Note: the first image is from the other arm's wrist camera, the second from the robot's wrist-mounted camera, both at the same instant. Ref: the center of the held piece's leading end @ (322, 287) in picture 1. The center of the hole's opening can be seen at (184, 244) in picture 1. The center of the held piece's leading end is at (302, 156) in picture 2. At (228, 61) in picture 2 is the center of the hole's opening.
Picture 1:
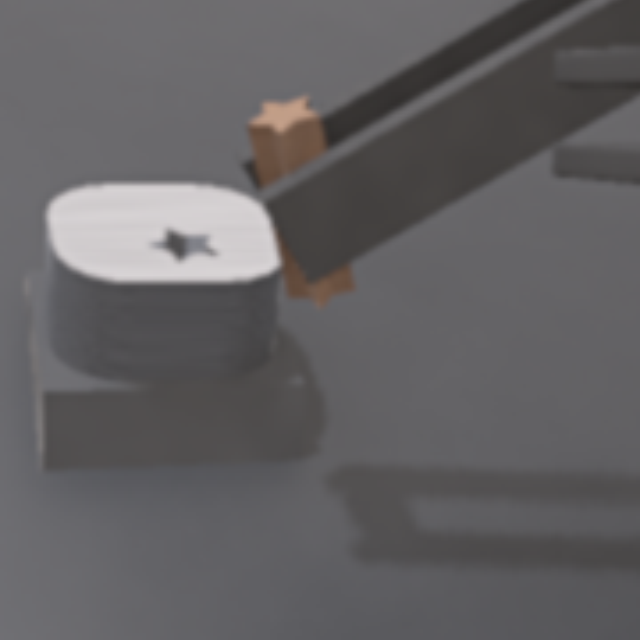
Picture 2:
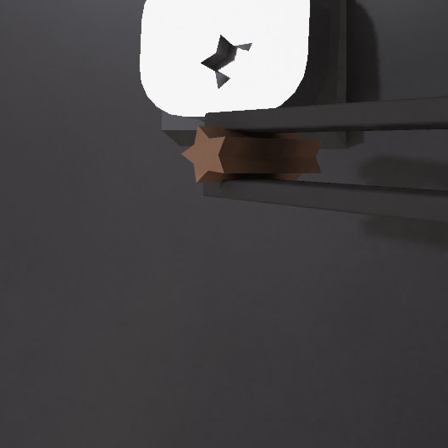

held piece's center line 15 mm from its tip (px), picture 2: (251, 155)
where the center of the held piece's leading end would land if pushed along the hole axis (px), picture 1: (319, 306)
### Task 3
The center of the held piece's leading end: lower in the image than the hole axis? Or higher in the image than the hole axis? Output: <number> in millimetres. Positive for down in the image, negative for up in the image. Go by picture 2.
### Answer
13.5
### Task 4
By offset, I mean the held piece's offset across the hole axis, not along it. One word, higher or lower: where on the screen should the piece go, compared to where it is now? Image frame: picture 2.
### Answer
higher
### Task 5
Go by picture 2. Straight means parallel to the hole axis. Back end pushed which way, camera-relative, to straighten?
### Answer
Toward the camera.
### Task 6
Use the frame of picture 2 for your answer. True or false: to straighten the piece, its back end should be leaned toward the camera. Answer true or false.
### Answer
true
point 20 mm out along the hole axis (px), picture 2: (189, 46)
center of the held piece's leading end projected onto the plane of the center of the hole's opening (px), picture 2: (306, 157)
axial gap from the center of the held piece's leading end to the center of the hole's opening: 2.9 mm
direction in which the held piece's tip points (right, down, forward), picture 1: [0.23, 0.86, 0.45]
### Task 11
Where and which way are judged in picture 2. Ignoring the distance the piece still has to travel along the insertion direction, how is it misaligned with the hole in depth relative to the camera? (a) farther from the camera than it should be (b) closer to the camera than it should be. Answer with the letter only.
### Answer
b
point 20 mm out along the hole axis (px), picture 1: (195, 120)
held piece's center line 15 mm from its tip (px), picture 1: (301, 195)
